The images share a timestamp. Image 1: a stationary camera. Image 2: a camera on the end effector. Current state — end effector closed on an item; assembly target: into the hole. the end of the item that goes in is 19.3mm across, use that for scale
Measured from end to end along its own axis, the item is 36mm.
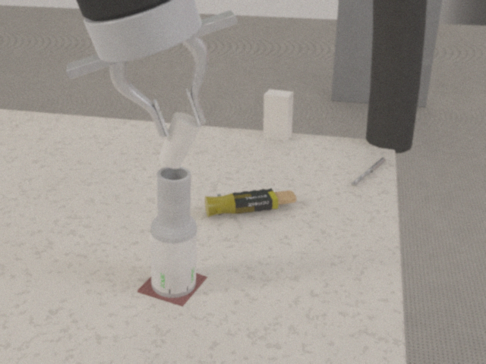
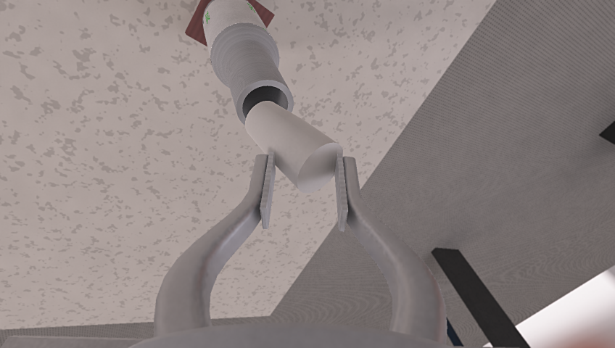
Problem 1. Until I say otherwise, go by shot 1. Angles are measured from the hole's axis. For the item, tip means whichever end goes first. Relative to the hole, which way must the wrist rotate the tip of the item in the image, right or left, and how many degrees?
Right, 21 degrees
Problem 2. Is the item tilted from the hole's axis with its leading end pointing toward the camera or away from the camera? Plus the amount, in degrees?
2 deg toward
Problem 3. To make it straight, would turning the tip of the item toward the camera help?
No
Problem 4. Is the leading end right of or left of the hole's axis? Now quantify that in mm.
3 mm left
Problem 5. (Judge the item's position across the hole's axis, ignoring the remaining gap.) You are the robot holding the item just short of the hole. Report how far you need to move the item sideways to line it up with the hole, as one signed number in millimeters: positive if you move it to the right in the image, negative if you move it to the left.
+3 mm
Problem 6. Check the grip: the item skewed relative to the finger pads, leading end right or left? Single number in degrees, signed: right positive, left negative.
-40
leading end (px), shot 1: (169, 162)
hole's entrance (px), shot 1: (174, 173)
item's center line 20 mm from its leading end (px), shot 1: (179, 138)
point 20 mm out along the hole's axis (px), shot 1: (174, 148)
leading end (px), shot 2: (262, 119)
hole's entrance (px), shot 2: (265, 107)
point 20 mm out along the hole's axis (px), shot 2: (277, 134)
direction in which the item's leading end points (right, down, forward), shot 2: [-0.63, -0.56, 0.54]
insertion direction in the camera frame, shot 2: [-0.31, -0.67, 0.67]
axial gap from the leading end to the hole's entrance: 9 mm
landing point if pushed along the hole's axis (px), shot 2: (258, 107)
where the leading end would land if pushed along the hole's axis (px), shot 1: (169, 173)
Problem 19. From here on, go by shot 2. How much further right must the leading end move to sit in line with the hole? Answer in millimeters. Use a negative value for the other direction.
3
